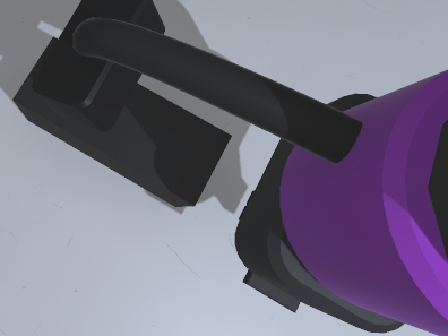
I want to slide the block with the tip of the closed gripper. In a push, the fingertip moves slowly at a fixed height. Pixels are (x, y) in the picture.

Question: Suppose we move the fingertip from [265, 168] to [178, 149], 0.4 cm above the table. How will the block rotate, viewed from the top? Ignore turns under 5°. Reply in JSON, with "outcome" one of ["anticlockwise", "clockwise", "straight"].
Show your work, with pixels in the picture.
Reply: In the picture, it goes mostly left.
The center of mass is at [118, 127]. Projected to the push's height, it's at [116, 134].
The push's line passes through the center of mass.
Pushing left, through the center of mass, slides it with almost no turn.
Answer: {"outcome": "straight"}
